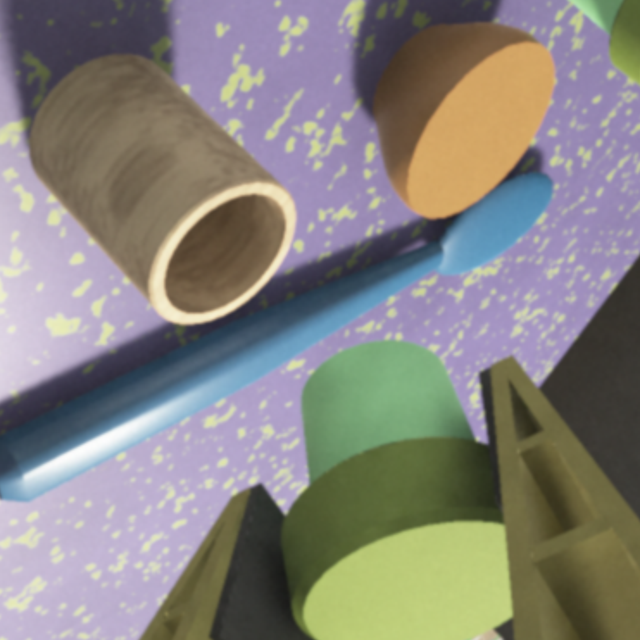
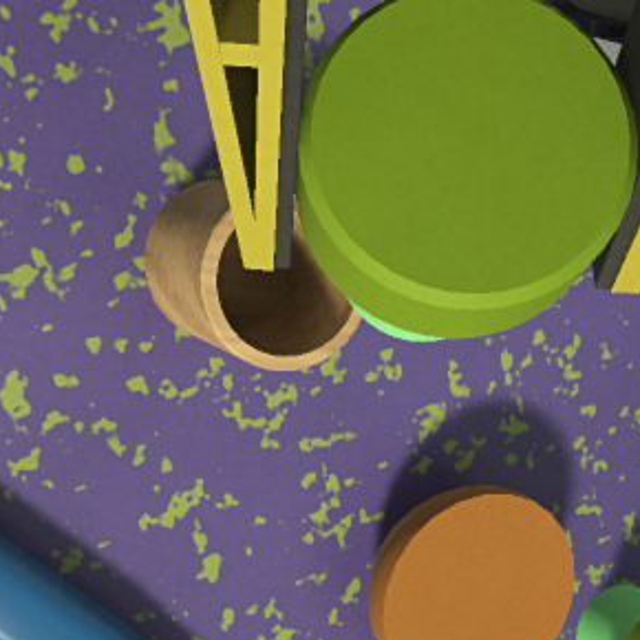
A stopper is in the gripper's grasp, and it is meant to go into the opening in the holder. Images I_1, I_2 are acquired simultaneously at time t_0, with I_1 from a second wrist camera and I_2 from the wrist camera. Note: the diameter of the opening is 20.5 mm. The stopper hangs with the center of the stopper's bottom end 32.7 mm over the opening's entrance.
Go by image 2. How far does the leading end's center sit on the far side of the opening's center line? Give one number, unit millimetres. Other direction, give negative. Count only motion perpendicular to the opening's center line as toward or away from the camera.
1.1

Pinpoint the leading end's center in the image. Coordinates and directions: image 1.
(375,394)

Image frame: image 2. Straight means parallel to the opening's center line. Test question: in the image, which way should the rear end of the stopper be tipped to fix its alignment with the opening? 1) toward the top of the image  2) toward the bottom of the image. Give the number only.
2

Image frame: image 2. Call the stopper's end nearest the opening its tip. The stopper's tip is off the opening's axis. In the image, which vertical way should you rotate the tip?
Up

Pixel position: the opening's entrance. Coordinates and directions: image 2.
(290,279)

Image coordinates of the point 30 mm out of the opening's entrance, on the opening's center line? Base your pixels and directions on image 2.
(388,306)

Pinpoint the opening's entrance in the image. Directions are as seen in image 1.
(227,256)

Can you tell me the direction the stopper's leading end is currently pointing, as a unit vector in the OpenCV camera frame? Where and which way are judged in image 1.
[-0.21, -0.77, 0.60]

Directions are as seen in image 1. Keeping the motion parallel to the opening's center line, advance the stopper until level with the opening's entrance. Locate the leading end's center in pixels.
(216,231)

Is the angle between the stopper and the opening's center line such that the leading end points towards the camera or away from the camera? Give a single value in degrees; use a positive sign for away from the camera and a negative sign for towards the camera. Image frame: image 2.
24

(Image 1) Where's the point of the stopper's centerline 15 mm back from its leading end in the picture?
(400,491)

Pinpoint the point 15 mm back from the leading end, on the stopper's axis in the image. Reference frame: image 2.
(444,202)

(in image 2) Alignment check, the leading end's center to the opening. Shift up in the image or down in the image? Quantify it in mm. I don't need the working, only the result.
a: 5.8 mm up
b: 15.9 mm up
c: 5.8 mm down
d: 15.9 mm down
c

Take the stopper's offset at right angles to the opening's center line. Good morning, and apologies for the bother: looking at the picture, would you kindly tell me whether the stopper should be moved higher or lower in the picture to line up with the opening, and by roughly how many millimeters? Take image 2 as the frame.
Lower, by 5.8 mm

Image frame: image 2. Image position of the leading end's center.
(421,257)

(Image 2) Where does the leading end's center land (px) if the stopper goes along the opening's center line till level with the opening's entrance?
(307,237)

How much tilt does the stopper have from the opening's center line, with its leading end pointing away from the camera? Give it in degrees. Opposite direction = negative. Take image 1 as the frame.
22

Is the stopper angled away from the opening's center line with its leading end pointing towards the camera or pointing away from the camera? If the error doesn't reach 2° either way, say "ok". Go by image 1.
Away

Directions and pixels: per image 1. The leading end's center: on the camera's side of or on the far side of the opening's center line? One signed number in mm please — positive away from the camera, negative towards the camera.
-5.8
